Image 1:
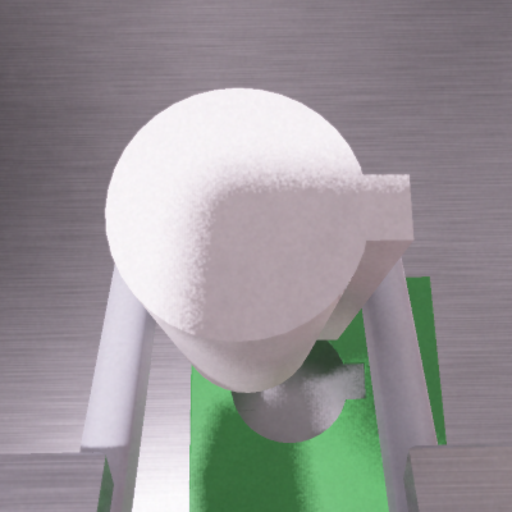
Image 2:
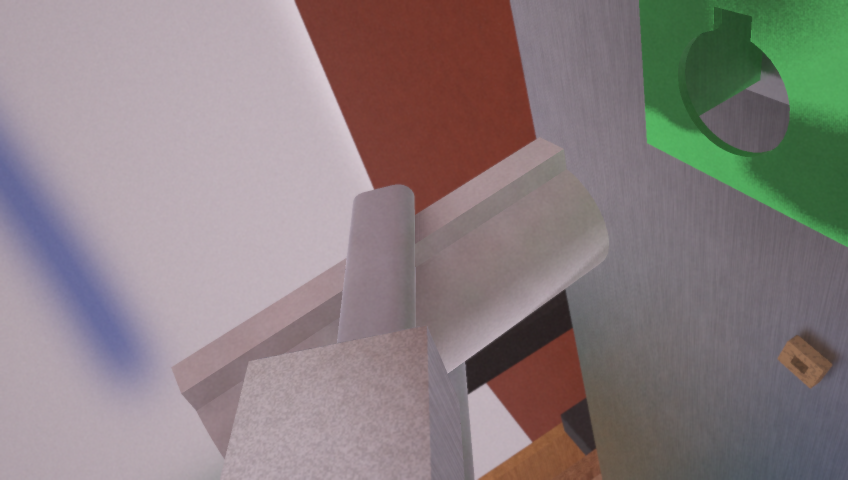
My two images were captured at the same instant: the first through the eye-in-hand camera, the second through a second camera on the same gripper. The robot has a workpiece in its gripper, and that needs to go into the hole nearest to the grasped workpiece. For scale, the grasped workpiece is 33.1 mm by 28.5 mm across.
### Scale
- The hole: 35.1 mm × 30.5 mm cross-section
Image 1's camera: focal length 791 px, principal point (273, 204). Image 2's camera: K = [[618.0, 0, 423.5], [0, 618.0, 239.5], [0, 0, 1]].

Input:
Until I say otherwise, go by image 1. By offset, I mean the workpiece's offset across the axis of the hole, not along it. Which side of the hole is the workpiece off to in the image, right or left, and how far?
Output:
Left, 9.5 mm
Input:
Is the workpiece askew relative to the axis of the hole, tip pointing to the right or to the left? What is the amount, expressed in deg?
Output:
1° left
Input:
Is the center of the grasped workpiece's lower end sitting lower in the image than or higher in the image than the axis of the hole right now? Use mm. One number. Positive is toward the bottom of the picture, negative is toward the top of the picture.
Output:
-4.7
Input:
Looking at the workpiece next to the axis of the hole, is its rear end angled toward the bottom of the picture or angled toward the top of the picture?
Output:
down
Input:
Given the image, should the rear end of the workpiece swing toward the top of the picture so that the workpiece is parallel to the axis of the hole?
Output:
yes
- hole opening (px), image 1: (289, 381)
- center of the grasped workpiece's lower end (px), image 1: (247, 323)
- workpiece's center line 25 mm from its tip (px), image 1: (245, 303)
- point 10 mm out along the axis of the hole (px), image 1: (289, 375)
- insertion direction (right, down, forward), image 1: [0.00, 0.38, 0.92]
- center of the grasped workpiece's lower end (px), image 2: (562, 211)
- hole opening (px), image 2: (729, 96)
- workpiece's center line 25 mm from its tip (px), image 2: (475, 270)
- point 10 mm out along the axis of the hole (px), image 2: (694, 116)
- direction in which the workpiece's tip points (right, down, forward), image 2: [0.81, -0.52, 0.27]
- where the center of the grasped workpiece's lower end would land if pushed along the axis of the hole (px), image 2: (710, 123)
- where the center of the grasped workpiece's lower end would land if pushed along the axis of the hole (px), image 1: (252, 363)
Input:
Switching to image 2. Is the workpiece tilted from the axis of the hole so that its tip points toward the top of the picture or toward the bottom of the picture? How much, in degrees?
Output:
3° up
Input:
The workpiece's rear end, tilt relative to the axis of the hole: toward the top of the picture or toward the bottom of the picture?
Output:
down
